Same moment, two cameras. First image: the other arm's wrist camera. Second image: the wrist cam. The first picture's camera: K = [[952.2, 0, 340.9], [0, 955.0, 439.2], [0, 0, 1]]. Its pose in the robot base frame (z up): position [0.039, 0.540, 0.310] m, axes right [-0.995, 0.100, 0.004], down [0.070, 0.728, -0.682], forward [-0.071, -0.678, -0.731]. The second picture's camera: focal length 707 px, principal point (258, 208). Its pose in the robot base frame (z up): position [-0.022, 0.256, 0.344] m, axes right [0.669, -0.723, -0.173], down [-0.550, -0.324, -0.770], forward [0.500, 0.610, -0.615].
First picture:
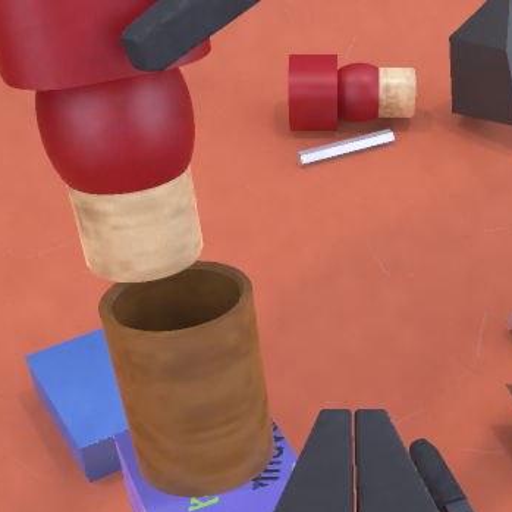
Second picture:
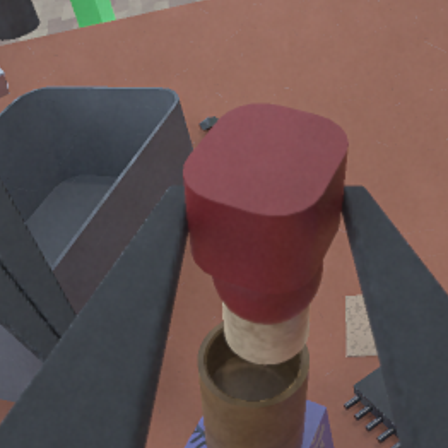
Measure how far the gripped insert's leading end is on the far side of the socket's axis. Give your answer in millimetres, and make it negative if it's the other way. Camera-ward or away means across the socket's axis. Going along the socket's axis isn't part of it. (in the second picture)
2.8

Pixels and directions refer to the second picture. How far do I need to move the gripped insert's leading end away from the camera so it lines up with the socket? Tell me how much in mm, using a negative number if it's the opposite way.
-2.8
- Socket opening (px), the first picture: (175, 296)
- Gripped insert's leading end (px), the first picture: (145, 256)
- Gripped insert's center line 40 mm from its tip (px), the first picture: (105, 62)
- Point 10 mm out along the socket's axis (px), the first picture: (167, 254)
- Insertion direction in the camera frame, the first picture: [0.07, 0.80, 0.60]
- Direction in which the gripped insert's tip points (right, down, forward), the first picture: [0.07, 0.80, 0.60]
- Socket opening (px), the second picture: (253, 357)
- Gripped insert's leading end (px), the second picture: (266, 330)
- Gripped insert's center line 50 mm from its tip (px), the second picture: (267, 206)
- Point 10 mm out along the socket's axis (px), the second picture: (253, 337)
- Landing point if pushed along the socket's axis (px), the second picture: (266, 350)
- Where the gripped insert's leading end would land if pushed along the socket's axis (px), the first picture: (154, 296)

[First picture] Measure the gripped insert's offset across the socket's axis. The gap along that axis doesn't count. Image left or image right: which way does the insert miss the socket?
Image left
